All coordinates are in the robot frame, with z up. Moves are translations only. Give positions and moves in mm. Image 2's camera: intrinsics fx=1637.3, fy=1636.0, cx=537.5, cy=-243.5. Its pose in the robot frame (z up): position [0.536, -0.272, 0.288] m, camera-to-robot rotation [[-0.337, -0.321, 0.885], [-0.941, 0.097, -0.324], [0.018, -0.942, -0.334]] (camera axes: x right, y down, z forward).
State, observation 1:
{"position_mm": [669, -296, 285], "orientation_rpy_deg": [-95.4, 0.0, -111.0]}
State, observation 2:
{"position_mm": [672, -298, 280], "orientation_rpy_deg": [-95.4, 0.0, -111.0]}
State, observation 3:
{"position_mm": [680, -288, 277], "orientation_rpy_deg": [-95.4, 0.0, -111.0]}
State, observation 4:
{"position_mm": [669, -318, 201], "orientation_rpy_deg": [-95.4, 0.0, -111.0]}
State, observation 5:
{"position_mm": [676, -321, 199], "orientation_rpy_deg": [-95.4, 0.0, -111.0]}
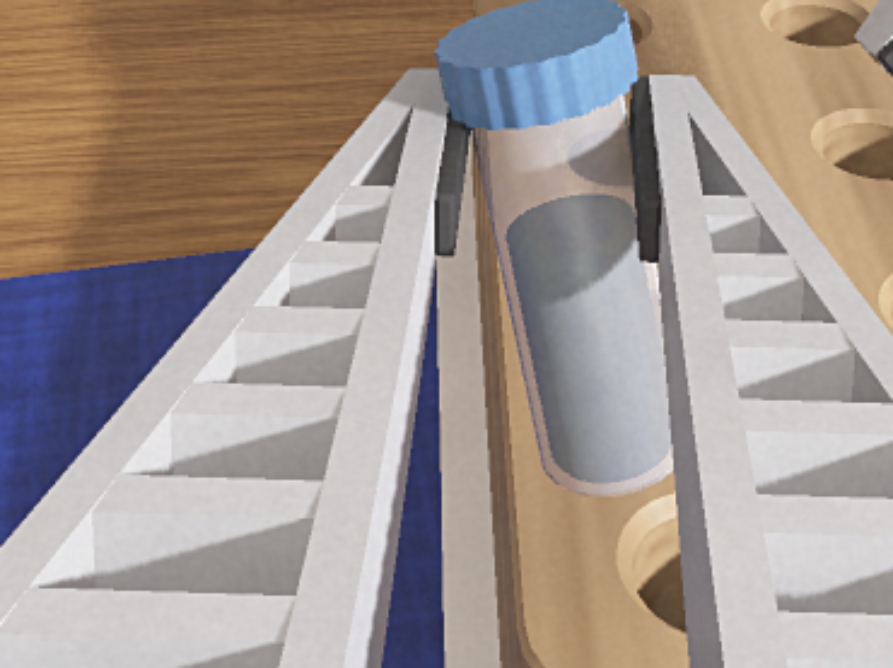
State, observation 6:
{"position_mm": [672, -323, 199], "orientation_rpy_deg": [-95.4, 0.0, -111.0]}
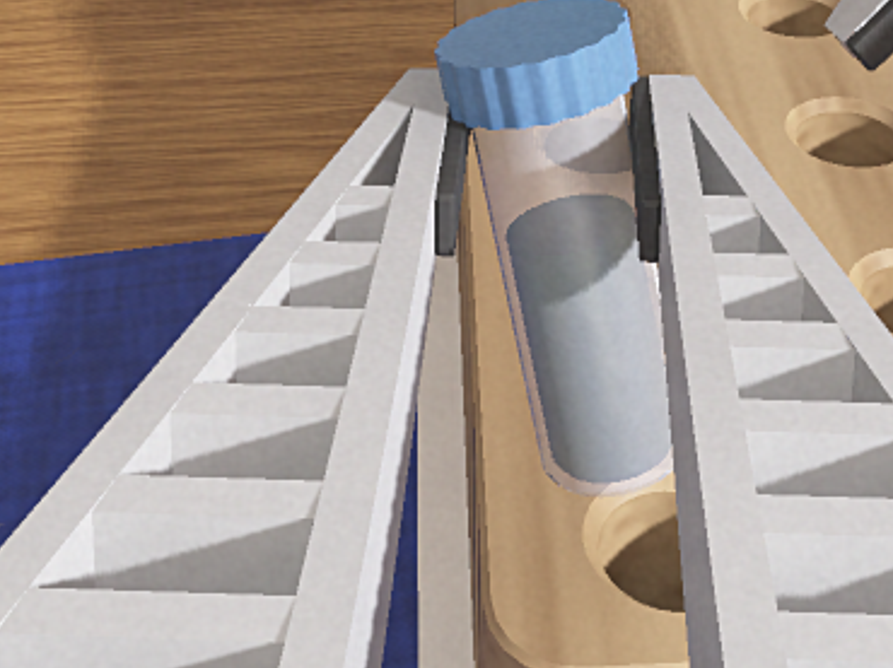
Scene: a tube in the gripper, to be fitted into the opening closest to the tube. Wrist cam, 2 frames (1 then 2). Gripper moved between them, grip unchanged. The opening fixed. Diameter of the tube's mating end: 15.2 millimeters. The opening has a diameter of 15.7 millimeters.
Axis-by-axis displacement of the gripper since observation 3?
[-8, -35, -78]
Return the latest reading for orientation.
[-95.4, 0.0, -111.0]
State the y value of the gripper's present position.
-323
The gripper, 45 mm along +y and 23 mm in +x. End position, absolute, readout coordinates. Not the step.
[695, -278, 199]
